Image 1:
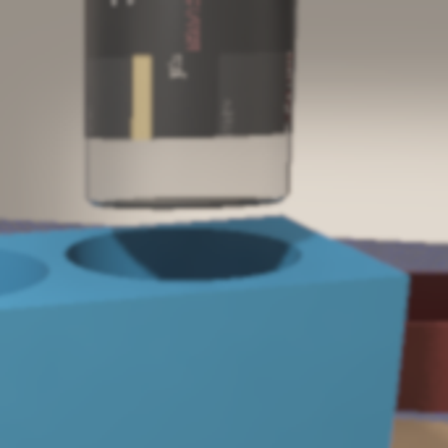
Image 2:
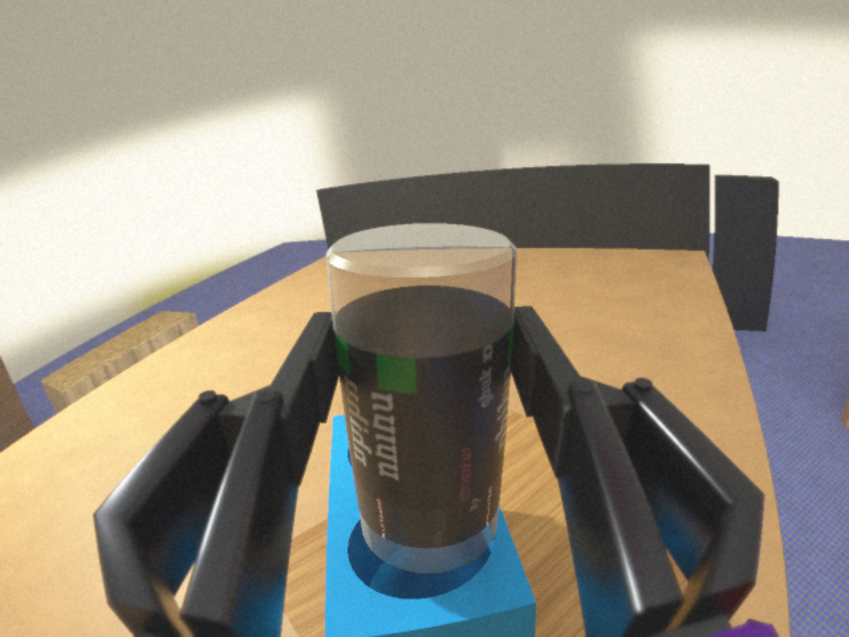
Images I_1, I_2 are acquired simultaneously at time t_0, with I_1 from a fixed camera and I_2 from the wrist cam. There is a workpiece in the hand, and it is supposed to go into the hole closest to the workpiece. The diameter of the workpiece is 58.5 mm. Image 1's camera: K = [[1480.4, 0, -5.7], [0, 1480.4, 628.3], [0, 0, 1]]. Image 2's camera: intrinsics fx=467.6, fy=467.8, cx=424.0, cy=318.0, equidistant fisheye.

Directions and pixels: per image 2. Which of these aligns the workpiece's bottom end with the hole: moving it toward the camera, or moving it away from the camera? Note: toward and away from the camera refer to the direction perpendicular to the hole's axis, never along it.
Away
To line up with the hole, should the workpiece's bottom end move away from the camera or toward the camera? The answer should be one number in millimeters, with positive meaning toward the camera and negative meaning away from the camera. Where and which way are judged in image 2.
-3.2
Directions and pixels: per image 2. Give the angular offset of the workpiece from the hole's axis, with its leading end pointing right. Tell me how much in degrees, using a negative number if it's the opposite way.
-7
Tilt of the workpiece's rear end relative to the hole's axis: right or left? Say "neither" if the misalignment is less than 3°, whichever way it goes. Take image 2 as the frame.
Right
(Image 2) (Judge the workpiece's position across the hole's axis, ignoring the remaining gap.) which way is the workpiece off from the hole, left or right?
right
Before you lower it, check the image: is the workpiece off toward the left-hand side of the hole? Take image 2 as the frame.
No
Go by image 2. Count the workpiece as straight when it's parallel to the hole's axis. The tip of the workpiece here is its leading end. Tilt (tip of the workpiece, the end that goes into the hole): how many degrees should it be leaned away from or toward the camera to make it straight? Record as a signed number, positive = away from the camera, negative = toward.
-2°
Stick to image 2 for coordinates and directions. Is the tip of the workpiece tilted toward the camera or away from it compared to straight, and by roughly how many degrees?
Away from the camera, 2°
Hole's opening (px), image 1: [182, 252]
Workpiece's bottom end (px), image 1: [186, 202]
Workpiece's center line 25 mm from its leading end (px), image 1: [188, 110]
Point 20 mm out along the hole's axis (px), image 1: [184, 181]
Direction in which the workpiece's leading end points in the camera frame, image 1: [0.03, 0.94, 0.34]
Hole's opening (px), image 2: [419, 538]
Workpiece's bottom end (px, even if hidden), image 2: [429, 522]
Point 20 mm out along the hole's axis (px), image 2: [412, 509]
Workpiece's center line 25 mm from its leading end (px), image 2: [428, 482]
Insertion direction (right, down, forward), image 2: [0.15, 0.91, 0.38]
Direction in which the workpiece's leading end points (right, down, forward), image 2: [0.03, 0.92, 0.39]
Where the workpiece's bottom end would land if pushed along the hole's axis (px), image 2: [433, 541]
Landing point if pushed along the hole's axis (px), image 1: [184, 247]
